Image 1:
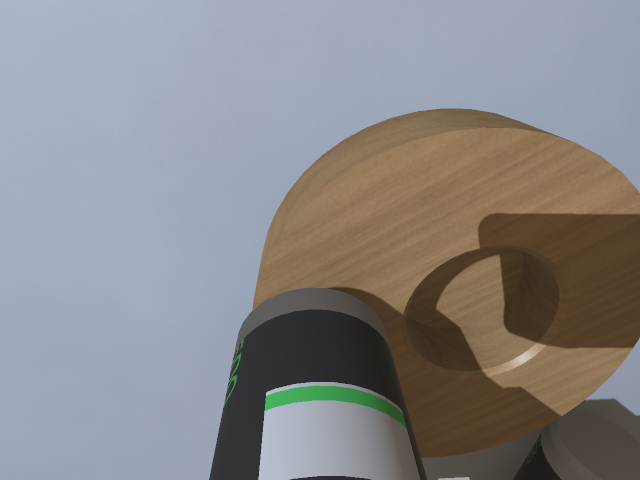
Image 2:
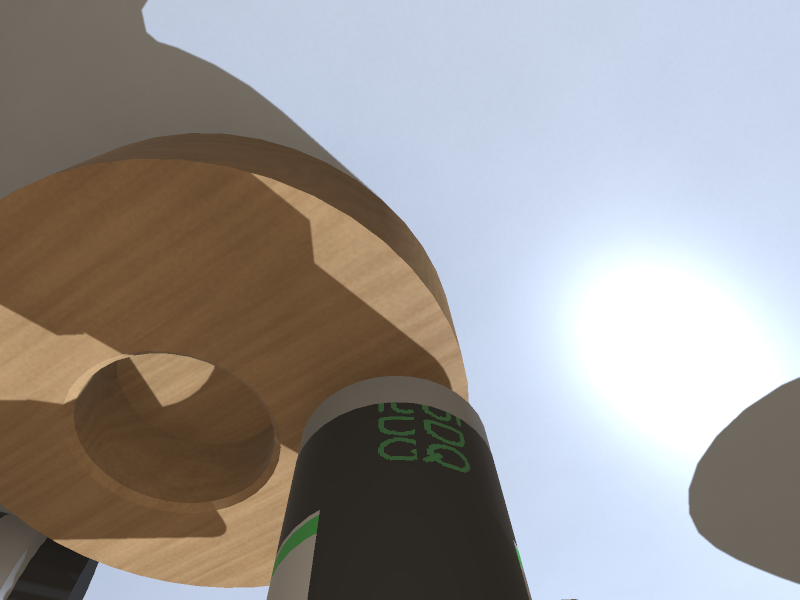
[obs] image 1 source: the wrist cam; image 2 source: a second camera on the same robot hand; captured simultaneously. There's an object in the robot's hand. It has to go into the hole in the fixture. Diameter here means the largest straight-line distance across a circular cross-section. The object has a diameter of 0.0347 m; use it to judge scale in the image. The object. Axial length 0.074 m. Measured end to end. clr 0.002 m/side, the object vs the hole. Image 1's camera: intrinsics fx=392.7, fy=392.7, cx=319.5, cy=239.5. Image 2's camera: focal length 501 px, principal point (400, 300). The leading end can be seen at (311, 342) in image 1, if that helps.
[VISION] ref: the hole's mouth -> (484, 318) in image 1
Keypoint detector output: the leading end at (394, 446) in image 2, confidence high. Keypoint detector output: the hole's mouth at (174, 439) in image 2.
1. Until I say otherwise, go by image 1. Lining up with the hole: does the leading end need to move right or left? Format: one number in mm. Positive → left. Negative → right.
-41.3
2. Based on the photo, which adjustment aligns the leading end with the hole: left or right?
Right
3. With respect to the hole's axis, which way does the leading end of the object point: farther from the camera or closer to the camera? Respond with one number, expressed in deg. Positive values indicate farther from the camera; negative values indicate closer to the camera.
-1
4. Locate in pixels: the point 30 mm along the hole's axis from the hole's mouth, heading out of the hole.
(552, 423)
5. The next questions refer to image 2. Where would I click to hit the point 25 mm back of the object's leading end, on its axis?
(397, 567)
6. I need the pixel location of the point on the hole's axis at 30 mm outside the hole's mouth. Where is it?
(98, 587)
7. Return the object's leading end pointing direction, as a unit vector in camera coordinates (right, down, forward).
[-0.03, -0.44, 0.90]
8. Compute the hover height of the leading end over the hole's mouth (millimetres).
5.2 mm
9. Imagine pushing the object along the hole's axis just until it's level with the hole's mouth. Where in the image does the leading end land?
(393, 427)
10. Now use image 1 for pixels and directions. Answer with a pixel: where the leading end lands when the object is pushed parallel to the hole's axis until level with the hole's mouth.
(311, 328)
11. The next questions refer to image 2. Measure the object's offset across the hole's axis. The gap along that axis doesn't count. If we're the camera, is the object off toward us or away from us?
toward us
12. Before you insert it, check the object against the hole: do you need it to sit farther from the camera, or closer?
Farther
